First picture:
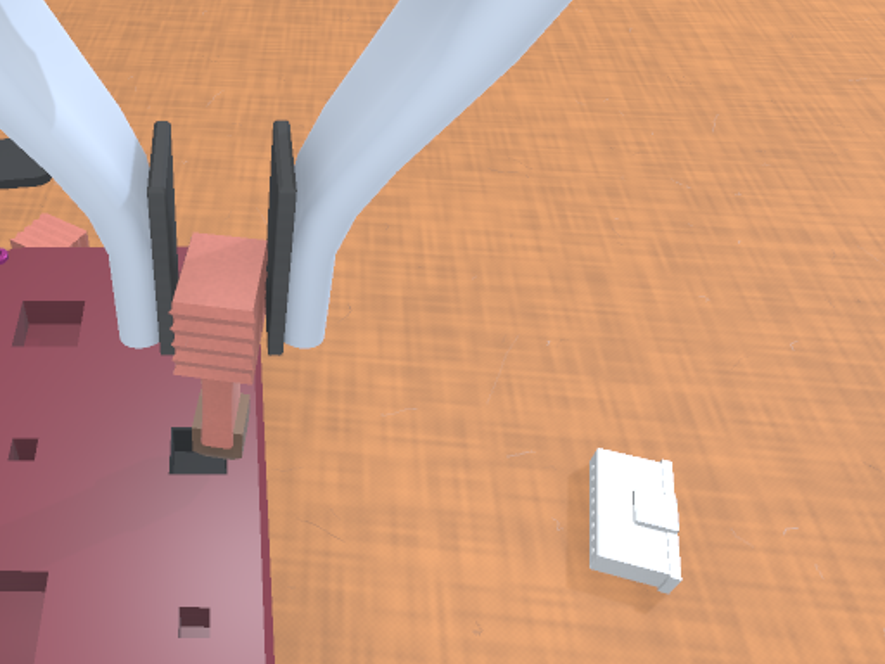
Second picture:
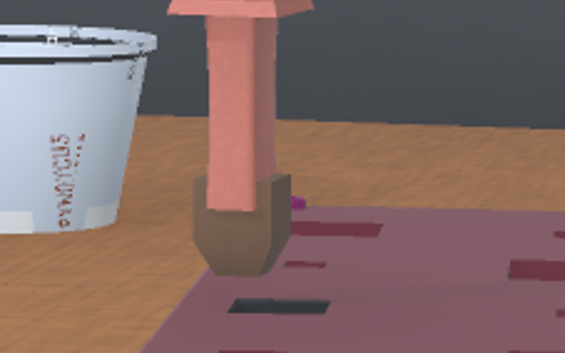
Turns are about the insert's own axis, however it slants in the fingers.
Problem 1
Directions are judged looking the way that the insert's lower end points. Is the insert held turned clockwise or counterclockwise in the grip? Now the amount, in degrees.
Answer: clockwise, 9 deg
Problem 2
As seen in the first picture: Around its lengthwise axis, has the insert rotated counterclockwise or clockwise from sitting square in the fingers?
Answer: clockwise
